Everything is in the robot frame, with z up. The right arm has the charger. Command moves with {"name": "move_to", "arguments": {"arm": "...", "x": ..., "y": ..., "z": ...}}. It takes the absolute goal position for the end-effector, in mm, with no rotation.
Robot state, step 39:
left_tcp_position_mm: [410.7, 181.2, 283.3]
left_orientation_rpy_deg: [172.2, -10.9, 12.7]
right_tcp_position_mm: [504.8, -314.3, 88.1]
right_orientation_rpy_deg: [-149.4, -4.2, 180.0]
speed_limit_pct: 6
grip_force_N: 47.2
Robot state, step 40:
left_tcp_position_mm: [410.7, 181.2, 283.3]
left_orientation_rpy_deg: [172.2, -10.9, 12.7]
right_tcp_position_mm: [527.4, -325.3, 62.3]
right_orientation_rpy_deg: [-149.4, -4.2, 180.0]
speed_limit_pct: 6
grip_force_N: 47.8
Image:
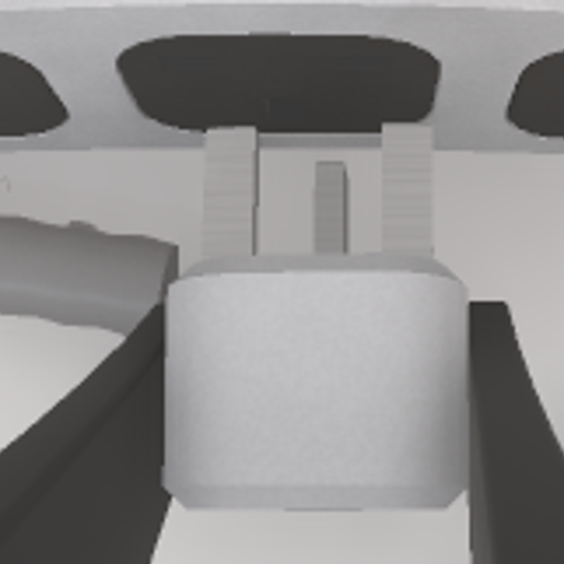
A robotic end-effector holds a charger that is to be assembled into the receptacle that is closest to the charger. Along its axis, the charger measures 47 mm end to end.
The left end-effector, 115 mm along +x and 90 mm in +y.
{"name": "move_to", "arguments": {"arm": "left", "x": 525.7, "y": 271.2, "z": 283.3}}
